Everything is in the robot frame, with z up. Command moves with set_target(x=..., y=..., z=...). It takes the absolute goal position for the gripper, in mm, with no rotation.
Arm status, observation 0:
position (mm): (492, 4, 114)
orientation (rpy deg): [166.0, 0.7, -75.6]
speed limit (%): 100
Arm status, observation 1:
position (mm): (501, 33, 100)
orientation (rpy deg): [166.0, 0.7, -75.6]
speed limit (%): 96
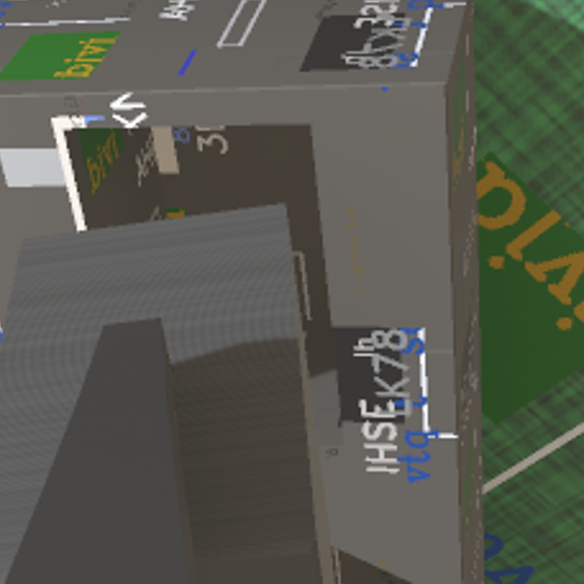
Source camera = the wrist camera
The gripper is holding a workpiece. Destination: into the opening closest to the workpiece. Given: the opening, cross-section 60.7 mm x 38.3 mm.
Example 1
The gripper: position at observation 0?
(492, 4, 114)
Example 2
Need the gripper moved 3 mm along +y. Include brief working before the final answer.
Now at (501, 33, 100)
Move by (0, 3, 0)
x: 501 + 0 = 501
y: 33 + 3 = 36
z: 100 + 0 = 100
=> set_target(x=501, y=36, z=100)
